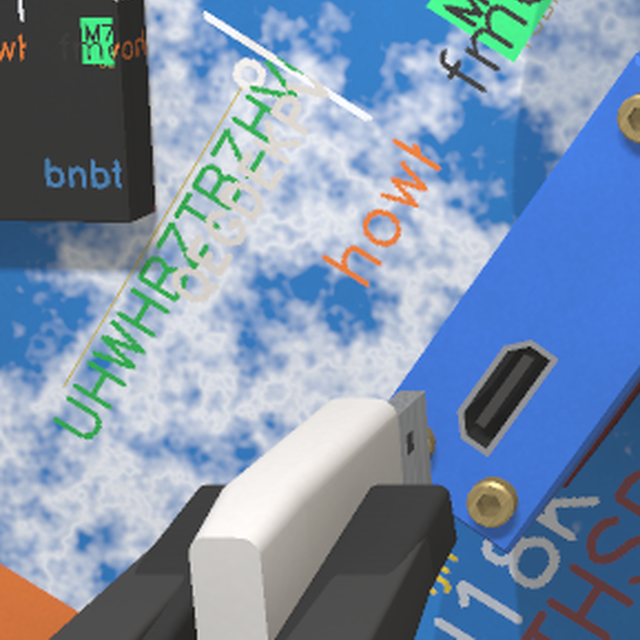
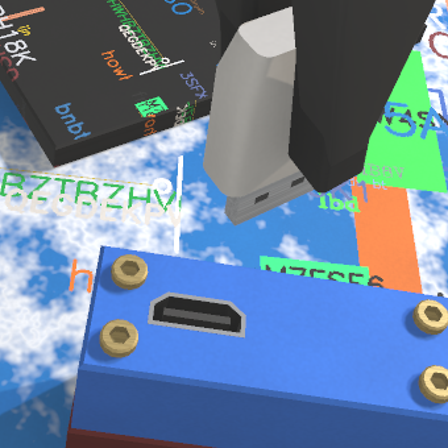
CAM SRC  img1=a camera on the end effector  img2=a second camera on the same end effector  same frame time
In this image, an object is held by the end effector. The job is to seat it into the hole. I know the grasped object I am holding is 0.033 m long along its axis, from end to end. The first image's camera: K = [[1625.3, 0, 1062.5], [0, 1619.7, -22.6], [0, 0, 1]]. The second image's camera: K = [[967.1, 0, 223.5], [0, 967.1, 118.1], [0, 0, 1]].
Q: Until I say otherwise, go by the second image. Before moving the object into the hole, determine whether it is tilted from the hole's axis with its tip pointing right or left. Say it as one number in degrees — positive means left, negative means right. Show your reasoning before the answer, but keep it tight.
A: Tip at [266, 197]
20 mm back along its center line: [288, 100]
If it were straight, that would be at [297, 101]
The difference has a component of 9.2 px left
At about 7.8 px/mm, that's 9.2 / 7.8 = 1.2 mm
Its rear end leans asin(1.2 / 20) = 3° that way, so its tip points right
=> -3
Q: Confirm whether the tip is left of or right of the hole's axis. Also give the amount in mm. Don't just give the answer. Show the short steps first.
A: Tip at [266, 197], hole at [197, 313]
Gap along the axis ≈ 30.4 mm
Pushed straight in, it lands at [230, 309]
Its miss has a component of 29.9 px right
Scale that way ≈ 6.06 px/mm
Offset = 29.9 / 6.06 = 4.9 mm
=> 4.9 mm right
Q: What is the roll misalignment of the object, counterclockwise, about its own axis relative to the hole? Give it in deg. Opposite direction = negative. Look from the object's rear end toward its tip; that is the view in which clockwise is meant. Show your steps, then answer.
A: Across its tip, its midline runs from [225, 215] to [305, 179]
Matched to the hole, that would run from [218, 191] to [314, 203]
So it's rolled about 36° counterclockwise
=> 36
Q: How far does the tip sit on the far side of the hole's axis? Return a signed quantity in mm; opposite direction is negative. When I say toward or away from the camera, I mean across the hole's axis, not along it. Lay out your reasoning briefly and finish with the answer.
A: The second image: tip at [266, 197], hole at [197, 313]
The first image: tip at [410, 451], hole at [502, 393]
Let g be the gap along the axis, d the offset away from the second image's camera, and s the offset to the right in the second image
s ≈ 4.9 mm
In the second image it looks 18.3 mm out along the axis: 0.54 g + 0.84 d - 0.02 s = 18.3
In the first image it looks -2.4 mm across the axis (down is positive): -1.0 d + 0.02 s = -2.4
Solving: g = 30.2 mm, d = 2.5 mm
=> 2.5
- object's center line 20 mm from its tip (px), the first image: [312, 547]
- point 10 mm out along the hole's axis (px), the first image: [470, 424]
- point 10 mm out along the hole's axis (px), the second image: [207, 279]
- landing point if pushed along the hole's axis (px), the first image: [515, 353]
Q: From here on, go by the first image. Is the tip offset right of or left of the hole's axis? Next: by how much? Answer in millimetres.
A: 1.9 mm right
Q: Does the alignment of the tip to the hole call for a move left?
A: yes
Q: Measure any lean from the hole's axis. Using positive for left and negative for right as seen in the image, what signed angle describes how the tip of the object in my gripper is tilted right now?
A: -2°
